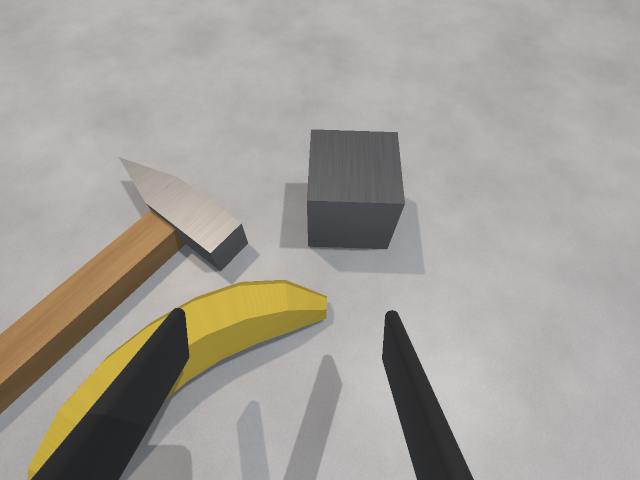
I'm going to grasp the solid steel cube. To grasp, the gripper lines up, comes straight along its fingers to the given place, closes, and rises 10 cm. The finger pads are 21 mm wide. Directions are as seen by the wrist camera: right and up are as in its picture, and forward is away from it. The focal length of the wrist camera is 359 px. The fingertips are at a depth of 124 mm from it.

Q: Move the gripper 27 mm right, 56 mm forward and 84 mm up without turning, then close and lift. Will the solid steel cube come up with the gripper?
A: Yes
